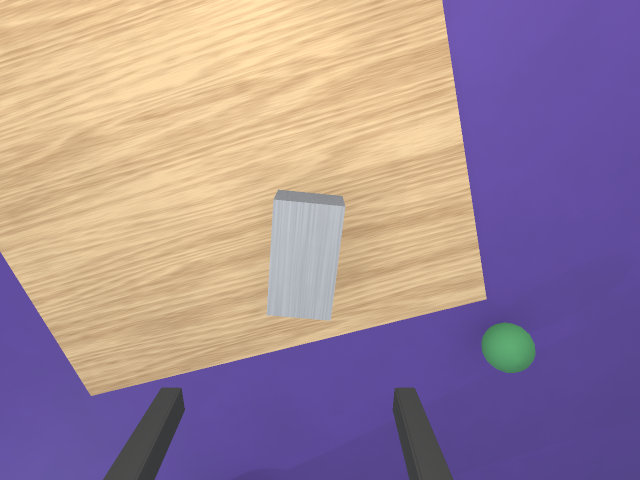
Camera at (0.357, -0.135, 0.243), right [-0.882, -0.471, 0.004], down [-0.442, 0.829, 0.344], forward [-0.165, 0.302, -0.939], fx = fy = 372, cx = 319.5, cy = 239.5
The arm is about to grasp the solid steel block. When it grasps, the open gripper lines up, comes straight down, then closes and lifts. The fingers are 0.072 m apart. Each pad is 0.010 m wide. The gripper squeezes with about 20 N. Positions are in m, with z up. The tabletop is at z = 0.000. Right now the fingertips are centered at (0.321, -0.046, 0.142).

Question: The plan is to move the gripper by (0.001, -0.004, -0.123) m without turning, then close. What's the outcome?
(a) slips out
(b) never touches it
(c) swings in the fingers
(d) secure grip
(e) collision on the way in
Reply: d

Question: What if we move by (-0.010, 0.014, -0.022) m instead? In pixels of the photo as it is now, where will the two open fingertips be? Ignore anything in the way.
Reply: (212, 391) and (386, 391)

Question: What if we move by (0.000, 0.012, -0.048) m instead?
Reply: (209, 340) and (361, 340)

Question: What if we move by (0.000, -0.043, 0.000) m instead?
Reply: (234, 300) and (468, 300)

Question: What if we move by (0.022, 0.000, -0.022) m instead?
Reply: (150, 335) and (335, 335)

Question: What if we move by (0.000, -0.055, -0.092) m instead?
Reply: (279, 197) and (415, 197)

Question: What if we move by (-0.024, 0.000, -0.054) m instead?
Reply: (267, 334) and (414, 334)

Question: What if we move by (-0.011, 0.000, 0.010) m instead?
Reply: (206, 434) and (429, 434)
